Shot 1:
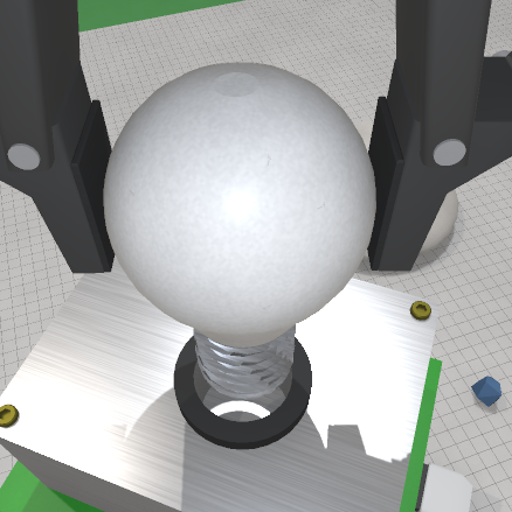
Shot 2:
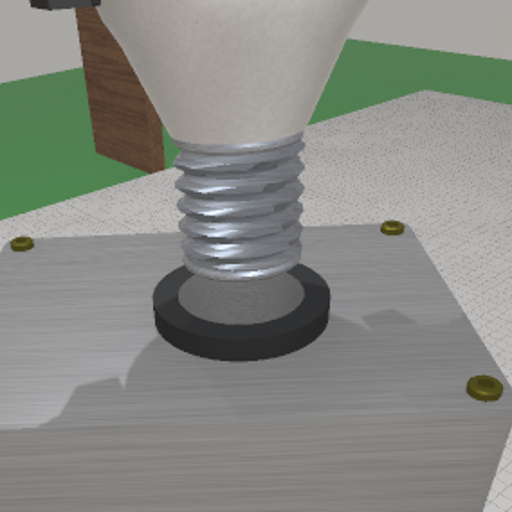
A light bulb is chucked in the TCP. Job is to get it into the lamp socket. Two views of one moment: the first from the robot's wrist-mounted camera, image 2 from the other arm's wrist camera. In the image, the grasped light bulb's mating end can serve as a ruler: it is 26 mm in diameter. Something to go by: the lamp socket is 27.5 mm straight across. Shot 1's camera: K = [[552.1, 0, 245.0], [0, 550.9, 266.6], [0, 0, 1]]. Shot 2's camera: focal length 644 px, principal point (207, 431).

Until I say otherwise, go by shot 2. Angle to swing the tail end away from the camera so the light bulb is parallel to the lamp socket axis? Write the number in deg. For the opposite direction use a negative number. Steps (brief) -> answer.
If it were straight, the light bulb would be seen about 65° from end-on
It's seen about 68° from end-on
Its tail end leans 68 - 65 = 3° further from the camera, so its lower end points nearer to the camera
Final answer: -3
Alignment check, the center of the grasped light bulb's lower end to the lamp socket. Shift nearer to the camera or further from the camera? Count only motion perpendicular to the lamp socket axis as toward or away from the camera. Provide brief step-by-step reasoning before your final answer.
Shot 2: lower end at (241, 259), lamp socket at (240, 292)
Shot 1: lower end at (245, 358), lamp socket at (242, 374)
Let g be the gap along the axis, d the offset away from shot 2's camera, and s the offset to the right in shot 2
s ≈ 0.3 mm
In shot 2 it looks 6.8 mm out along the axis: 0.88 g + 0.47 d = 6.8
In shot 1 it looks 4.1 mm out along the axis: 0.44 g + 0.81 d - 0.4 s = 4.1
Solving: g = 7.0 mm, d = 1.4 mm
Final answer: nearer
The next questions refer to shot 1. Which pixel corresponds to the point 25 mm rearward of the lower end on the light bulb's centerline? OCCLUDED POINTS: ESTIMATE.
(243, 302)
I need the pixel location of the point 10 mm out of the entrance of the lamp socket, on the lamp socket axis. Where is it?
(241, 357)
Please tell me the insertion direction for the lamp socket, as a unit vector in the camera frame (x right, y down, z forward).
[0.02, 0.60, 0.80]
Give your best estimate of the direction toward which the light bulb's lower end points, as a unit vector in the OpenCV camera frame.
[0.02, 0.65, 0.76]
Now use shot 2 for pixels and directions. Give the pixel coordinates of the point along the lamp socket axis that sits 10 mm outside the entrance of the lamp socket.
(240, 248)
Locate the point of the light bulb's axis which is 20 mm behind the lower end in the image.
(238, 161)
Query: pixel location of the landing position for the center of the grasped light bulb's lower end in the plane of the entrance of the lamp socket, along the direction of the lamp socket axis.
(242, 288)
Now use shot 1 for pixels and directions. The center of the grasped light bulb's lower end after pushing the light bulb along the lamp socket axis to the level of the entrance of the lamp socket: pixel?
(245, 369)
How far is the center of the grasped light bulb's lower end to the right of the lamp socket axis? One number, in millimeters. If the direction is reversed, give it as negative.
0.9
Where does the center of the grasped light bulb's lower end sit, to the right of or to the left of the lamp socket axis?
right
